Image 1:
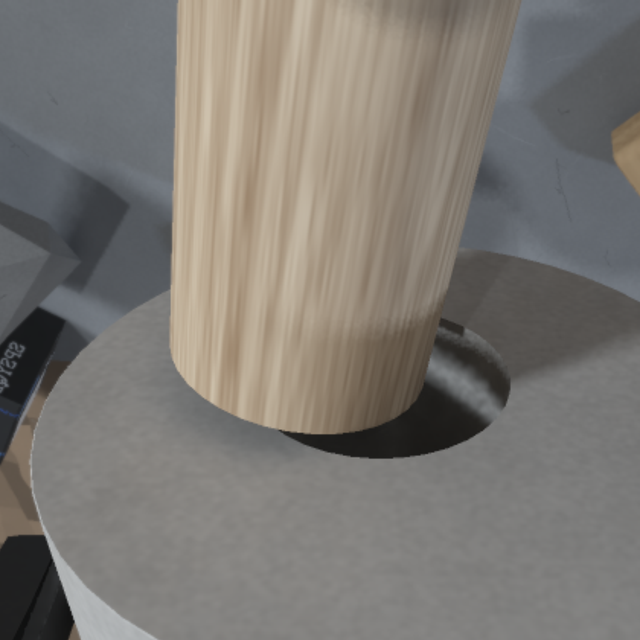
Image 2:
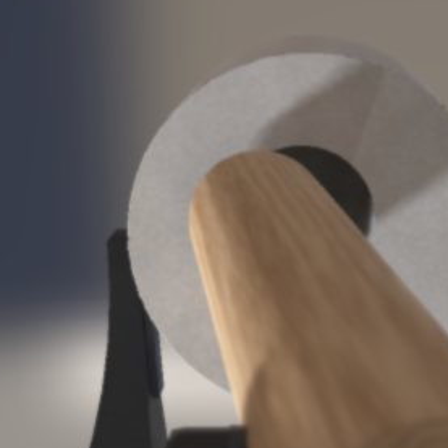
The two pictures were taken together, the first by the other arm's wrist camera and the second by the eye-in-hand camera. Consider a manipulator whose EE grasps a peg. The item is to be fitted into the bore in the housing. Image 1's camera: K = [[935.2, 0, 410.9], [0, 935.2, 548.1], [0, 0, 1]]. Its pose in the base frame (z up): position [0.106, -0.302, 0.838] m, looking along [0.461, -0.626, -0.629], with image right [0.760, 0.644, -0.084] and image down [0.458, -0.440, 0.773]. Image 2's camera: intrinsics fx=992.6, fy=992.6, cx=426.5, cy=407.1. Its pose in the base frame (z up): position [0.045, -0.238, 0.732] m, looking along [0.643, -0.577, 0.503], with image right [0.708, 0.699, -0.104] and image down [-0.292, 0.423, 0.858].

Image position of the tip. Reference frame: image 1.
[300, 353]
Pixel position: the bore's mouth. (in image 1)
[380, 376]
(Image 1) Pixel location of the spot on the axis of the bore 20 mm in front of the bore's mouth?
[380, 110]
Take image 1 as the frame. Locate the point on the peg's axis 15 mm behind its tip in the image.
[327, 162]
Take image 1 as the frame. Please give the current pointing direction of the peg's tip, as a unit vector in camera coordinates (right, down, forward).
[-0.20, 0.69, 0.69]
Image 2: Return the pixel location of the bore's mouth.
[303, 217]
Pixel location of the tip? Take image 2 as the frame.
[259, 220]
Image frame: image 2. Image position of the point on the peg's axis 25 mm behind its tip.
[286, 271]
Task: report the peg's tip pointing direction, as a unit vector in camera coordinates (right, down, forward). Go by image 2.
[-0.28, -0.41, 0.87]
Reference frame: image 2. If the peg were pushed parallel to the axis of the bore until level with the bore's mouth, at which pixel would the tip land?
[260, 217]
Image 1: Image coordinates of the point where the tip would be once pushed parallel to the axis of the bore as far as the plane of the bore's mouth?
[301, 373]
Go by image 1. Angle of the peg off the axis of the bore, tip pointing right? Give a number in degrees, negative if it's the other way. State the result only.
-10
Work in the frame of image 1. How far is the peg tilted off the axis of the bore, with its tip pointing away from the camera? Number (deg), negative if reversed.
1
